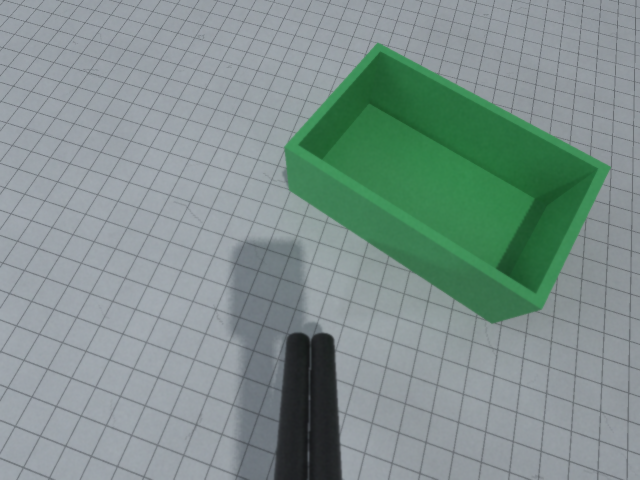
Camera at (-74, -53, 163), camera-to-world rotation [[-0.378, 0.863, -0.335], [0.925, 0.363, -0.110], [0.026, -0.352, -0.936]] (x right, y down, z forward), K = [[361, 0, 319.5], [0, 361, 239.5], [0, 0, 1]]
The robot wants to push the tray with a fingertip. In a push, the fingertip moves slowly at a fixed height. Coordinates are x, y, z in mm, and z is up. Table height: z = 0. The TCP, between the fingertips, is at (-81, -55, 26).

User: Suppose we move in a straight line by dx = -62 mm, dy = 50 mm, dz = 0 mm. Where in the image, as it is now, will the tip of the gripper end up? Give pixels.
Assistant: (485, 254)

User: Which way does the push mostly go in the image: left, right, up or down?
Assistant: right

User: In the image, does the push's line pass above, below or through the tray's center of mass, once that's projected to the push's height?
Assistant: Below it

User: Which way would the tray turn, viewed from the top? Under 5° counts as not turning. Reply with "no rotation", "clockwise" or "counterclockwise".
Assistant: counterclockwise
